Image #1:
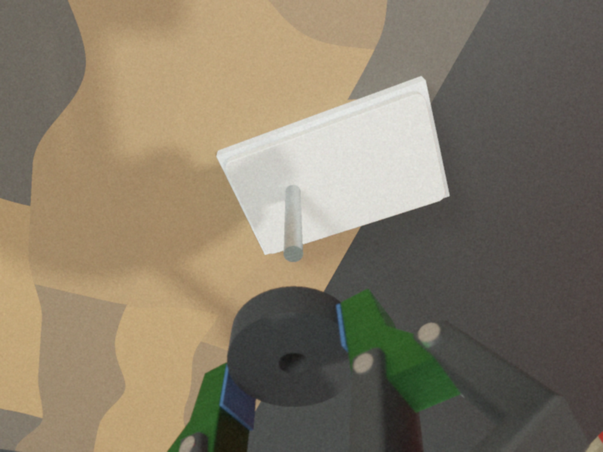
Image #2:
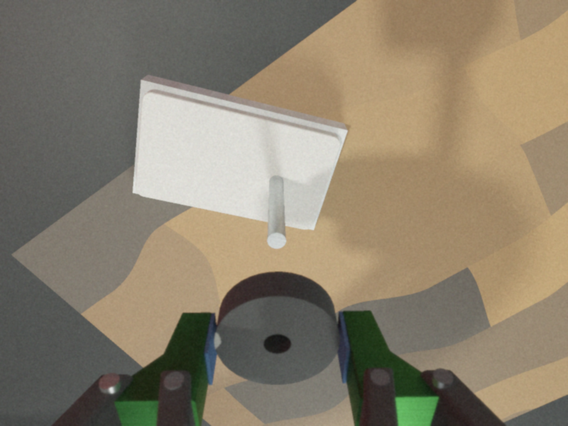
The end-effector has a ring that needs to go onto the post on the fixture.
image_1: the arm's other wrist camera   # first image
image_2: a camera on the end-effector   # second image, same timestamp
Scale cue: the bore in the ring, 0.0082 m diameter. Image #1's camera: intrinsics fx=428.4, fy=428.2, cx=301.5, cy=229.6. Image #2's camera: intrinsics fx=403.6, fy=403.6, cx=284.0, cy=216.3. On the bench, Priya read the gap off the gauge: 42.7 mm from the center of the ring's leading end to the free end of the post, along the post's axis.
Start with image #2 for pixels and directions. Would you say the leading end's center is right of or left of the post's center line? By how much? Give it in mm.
0 mm

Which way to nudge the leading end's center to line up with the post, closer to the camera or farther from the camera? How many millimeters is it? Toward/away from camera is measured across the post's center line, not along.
0 mm
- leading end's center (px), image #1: (293, 334)
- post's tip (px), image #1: (293, 254)
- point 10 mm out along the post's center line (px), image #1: (293, 269)
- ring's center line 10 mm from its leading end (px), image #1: (293, 360)
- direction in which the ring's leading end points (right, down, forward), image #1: [-0.02, -0.51, 0.86]
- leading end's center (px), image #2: (277, 316)
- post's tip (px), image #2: (276, 240)
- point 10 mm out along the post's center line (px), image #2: (276, 255)
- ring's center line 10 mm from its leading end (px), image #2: (277, 341)
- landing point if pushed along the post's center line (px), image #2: (276, 240)
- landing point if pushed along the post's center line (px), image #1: (293, 254)
